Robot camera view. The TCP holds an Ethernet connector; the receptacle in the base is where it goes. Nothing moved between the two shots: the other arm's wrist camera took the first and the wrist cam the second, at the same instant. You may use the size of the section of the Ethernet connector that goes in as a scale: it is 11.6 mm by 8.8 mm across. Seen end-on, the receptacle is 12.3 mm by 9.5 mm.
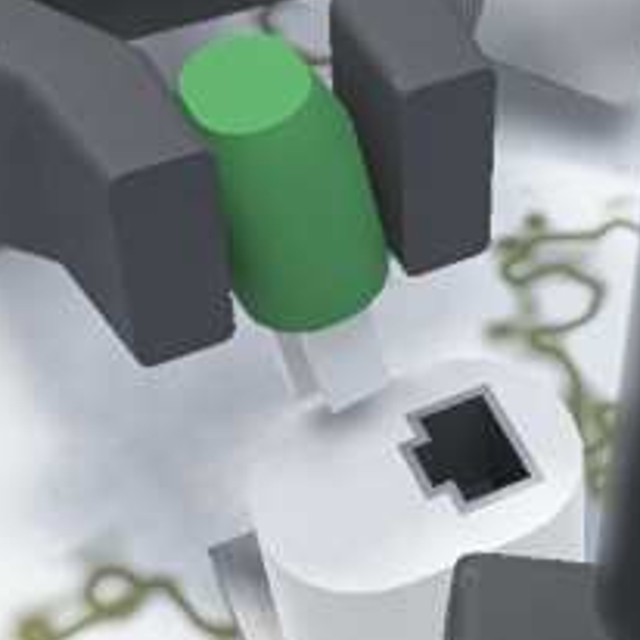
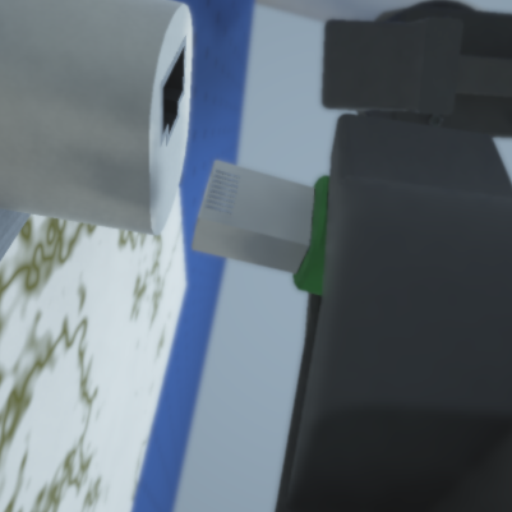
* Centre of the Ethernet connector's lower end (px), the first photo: [338, 362]
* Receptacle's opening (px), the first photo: [474, 447]
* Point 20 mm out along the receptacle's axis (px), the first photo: [461, 317]
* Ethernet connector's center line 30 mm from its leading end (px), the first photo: [269, 155]
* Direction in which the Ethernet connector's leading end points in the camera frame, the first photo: [0.08, 0.62, 0.78]
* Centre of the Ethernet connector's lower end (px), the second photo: [202, 203]
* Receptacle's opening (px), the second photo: [173, 89]
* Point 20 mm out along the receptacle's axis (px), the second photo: [315, 121]
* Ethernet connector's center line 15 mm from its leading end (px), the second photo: [306, 230]
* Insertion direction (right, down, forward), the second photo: [-0.97, -0.18, -0.19]
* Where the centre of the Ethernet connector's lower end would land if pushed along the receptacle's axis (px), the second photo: [152, 193]
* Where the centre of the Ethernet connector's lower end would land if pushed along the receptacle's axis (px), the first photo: [346, 403]
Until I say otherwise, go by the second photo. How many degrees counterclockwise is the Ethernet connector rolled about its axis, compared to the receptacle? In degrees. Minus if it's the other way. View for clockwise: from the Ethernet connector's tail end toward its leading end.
3
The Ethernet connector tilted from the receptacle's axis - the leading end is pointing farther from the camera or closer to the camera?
Closer
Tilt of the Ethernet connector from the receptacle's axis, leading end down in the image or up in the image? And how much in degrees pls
Up, 4°
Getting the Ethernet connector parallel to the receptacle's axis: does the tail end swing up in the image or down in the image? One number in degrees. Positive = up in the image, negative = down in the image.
4
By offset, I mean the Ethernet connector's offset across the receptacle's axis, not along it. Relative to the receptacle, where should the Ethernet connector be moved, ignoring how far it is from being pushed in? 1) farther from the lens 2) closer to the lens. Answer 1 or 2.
1
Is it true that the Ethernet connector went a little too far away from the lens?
No
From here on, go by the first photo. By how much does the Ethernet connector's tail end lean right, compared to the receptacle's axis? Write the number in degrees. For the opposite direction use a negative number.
-5
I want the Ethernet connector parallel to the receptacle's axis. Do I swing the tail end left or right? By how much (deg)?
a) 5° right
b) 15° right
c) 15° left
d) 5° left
a
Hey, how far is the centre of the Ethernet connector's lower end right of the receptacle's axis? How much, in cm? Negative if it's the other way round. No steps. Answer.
-1.2
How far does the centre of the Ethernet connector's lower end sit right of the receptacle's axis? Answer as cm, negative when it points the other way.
-1.2
